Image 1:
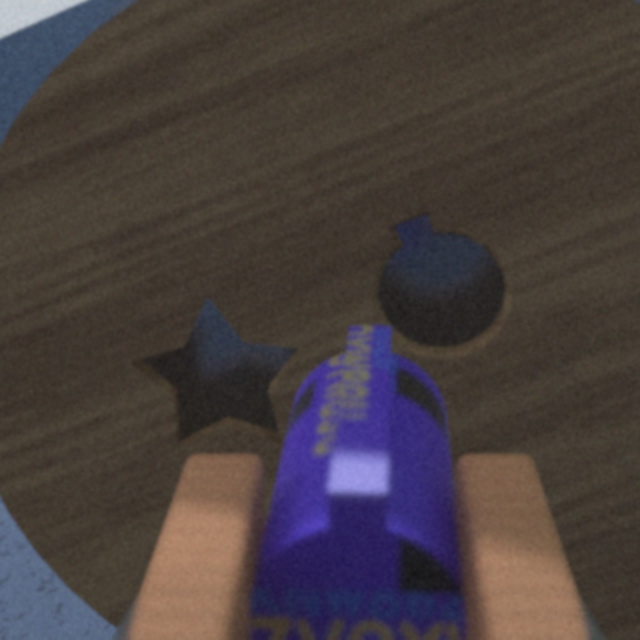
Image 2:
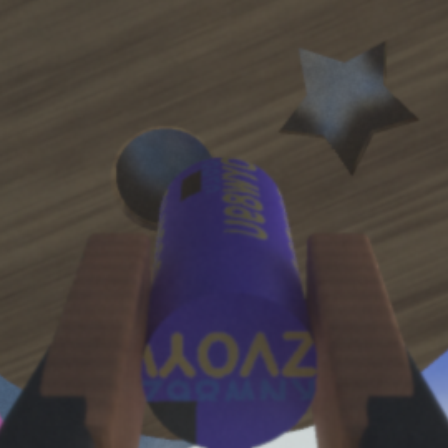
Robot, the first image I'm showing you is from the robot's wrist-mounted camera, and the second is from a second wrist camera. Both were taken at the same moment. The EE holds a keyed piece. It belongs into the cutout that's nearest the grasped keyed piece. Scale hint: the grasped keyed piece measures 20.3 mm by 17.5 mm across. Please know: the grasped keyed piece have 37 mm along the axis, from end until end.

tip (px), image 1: (369, 422)
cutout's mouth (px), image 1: (442, 296)
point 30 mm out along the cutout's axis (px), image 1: (456, 404)
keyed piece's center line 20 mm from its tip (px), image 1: (363, 514)
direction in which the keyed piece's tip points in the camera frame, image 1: [0.03, -0.24, 0.97]
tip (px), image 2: (222, 216)
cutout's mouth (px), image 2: (165, 179)
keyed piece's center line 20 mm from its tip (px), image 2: (226, 287)
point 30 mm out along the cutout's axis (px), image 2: (153, 245)
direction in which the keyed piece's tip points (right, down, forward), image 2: [-0.03, -0.21, 0.98]
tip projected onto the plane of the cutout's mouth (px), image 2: (221, 160)
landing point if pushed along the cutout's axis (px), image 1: (372, 318)

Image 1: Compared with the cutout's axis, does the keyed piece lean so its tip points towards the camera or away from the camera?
away

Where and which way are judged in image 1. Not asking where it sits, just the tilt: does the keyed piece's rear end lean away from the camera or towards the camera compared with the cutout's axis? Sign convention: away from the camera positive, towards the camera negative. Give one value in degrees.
-5

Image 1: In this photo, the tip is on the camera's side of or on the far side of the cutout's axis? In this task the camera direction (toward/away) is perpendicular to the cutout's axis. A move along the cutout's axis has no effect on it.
far side

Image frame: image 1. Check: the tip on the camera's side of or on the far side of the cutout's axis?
far side

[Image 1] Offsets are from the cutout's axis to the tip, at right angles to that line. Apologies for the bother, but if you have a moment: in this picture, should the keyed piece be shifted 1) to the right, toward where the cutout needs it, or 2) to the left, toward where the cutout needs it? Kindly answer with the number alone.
1

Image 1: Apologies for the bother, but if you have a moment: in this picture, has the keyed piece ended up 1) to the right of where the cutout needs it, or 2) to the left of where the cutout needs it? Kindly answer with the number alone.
2

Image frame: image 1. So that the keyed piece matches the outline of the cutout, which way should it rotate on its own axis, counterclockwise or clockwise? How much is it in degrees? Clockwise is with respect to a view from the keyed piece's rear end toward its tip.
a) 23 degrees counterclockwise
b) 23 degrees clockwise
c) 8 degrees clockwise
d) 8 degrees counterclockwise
a

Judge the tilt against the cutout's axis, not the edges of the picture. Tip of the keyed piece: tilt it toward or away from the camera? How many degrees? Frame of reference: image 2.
Away, 4°

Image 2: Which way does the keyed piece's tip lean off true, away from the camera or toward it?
Toward
